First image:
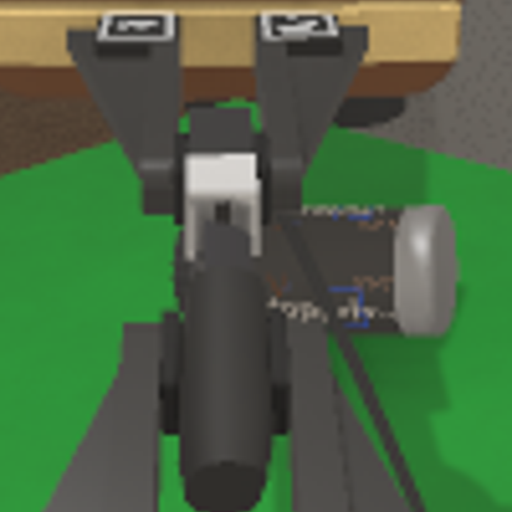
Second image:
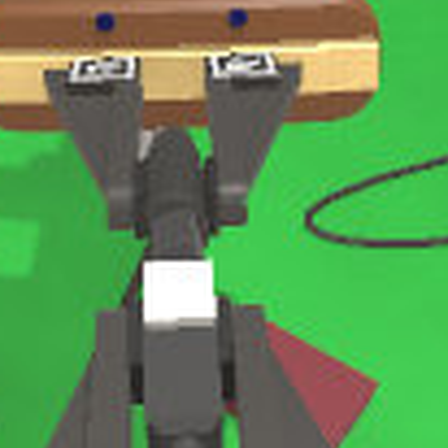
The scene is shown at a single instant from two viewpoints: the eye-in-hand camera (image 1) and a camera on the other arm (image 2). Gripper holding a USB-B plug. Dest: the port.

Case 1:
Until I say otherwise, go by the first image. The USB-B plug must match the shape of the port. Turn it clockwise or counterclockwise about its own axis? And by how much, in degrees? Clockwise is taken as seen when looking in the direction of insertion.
counterclockwise, 13 deg
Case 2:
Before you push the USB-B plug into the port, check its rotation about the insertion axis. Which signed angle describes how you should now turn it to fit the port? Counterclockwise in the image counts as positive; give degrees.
+13°
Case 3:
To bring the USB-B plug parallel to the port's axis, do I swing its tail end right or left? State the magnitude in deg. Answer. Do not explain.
right, 1 deg
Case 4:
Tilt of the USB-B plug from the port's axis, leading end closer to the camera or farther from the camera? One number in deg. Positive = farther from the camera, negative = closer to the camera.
-11
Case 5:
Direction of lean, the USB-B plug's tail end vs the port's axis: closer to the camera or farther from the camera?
farther
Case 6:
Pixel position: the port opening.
[222, 225]
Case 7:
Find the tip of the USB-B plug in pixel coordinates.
[223, 242]
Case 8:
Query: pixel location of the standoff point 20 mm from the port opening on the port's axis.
[224, 296]
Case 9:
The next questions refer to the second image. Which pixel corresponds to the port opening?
[178, 285]
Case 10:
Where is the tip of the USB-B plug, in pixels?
[177, 264]
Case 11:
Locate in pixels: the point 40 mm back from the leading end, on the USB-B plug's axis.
[175, 162]
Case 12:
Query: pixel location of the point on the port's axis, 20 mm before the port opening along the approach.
[175, 209]
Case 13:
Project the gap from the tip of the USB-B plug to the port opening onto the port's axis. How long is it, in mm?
5 mm
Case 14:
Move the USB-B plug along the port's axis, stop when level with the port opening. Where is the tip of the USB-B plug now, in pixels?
[178, 285]
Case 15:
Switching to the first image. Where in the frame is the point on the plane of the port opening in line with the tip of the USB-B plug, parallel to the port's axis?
[222, 225]
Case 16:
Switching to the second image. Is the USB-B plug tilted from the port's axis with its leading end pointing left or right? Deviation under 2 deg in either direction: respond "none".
none
